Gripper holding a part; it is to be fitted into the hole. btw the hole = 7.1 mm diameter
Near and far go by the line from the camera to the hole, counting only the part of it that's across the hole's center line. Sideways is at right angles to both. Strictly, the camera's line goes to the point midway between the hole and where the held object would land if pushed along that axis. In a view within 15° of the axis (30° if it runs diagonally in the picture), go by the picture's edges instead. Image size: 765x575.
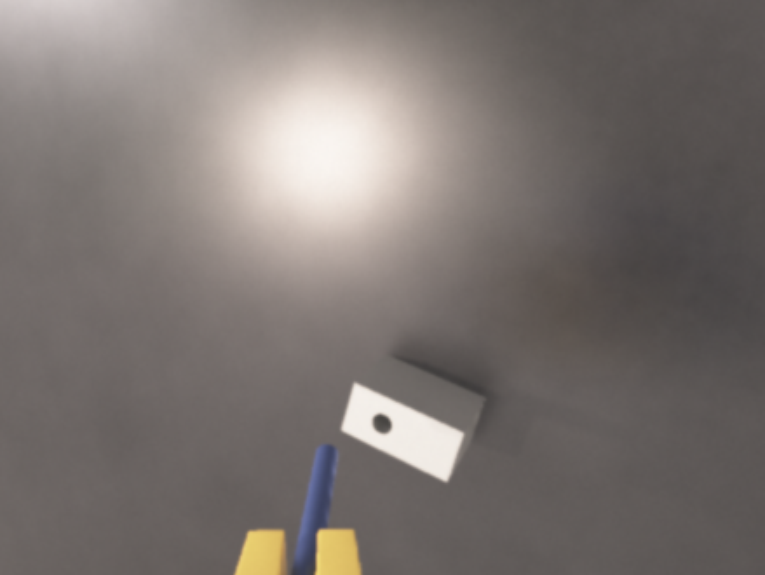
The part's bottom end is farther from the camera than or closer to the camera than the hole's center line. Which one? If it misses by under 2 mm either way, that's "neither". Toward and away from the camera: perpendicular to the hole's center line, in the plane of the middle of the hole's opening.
Closer
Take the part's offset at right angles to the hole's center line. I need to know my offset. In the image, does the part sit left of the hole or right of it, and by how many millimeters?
Left of it, 6 mm
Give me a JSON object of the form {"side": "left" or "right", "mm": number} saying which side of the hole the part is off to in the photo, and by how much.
{"side": "left", "mm": 6}
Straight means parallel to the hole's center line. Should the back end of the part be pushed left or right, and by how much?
Left, 19°
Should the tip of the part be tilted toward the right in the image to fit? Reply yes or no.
yes
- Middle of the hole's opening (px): (382, 423)
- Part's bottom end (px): (327, 454)
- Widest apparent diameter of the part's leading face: 22 px
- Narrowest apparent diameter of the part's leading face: 19 px
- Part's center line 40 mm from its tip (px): (308, 560)
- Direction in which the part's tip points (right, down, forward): [0.08, -0.29, 0.95]
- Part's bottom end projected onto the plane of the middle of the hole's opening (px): (375, 404)
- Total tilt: 21°
